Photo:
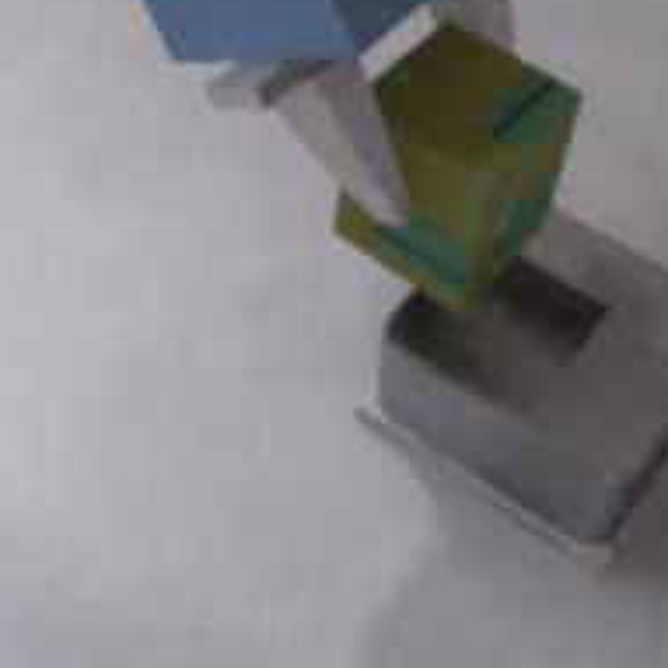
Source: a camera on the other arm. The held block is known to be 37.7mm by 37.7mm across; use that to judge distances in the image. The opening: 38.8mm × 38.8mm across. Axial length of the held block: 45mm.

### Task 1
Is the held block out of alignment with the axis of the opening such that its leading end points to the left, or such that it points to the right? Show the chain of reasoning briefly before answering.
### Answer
Leading end at (439, 229)
30 mm back along its center line: (457, 143)
If it were straight, that would be at (451, 147)
The difference has a component of 5.6 px to the right
At about 4.38 px/mm, that's 5.6 / 4.38 = 1.3 mm
Its top leans asin(1.3 / 30) = 2° that way, so its leading end points to the left
So: Left
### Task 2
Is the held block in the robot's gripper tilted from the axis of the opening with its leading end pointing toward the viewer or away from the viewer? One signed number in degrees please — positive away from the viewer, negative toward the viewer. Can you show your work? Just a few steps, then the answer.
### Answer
If it were straight, the held block would be seen about 39° from end-on
It's seen about 42° from end-on
Its top leans 42 - 39 = 3° away from the viewer, so its leading end points toward the viewer
So: -3
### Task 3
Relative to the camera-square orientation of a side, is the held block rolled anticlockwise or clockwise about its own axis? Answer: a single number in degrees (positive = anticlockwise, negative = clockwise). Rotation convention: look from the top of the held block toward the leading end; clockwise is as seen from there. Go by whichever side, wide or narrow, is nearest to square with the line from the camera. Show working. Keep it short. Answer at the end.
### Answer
Across its leading end, its midline runs from (379, 191) to (503, 269)
Square to the camera, that would run from (365, 213) to (515, 245)
So it's rolled about 27° clockwise
So: -27
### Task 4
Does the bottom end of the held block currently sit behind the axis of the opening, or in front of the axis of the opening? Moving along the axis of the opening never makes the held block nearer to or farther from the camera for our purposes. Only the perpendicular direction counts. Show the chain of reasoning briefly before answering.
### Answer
Leading end at (439, 229), opening at (505, 319)
Gap along the axis ≈ 19.4 mm
Pushed straight in, it lands at (433, 276)
Its miss has a component of 28.4 px away from the viewer
Scale that way ≈ 3.16 px/mm
Offset = 28.4 / 3.16 = 9.0 mm
So: Behind
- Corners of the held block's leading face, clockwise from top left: (332, 233), (422, 152), (545, 225), (458, 315)
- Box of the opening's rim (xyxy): [397, 234, 611, 413]
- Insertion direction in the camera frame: [-0.01, 0.64, 0.76]
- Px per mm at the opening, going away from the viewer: 3.2
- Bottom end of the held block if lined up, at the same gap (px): (515, 272)
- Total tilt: 4°
